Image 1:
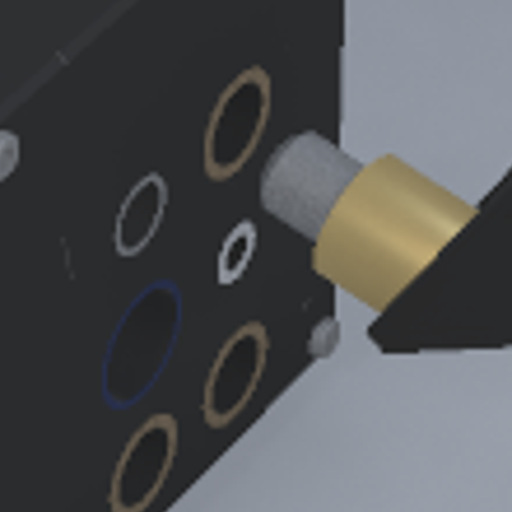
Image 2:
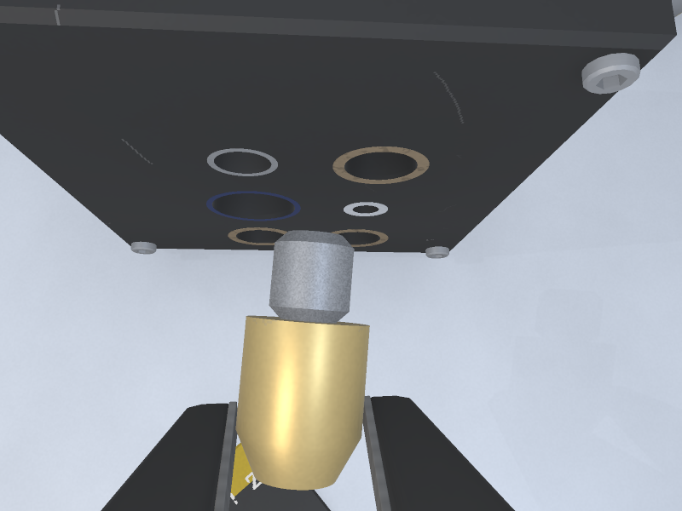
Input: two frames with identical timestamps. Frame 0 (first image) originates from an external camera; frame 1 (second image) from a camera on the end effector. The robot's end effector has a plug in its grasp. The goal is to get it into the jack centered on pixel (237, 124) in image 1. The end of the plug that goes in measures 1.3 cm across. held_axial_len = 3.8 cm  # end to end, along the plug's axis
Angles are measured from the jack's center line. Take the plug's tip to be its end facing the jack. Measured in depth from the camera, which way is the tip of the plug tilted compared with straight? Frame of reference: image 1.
Toward the camera
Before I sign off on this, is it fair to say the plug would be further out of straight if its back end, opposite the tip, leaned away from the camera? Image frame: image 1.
Yes
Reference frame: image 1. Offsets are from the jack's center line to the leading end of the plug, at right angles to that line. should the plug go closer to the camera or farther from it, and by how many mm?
farther from the camera, 14 mm
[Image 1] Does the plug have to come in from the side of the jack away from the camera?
No
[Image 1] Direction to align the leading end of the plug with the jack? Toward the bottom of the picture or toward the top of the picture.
up
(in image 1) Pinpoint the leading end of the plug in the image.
[279, 164]
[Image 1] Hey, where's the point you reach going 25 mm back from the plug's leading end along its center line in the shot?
[417, 254]
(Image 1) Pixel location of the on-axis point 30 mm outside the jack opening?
[408, 198]
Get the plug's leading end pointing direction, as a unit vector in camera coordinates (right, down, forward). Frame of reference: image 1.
[-0.78, -0.55, 0.31]
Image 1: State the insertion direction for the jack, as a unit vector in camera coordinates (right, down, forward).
[-0.83, -0.40, 0.39]
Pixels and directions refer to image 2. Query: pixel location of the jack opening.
[380, 166]
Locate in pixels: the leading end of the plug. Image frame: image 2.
[315, 234]
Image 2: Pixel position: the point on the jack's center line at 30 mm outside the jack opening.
[383, 330]
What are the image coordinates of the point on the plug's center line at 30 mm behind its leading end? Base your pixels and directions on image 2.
[299, 421]
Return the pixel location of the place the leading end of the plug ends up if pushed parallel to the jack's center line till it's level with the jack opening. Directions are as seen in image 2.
[316, 147]
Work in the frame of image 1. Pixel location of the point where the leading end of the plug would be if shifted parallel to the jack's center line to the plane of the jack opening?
[191, 125]
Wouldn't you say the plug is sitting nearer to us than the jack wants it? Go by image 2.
Yes
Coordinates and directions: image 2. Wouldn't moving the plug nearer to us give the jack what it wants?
No
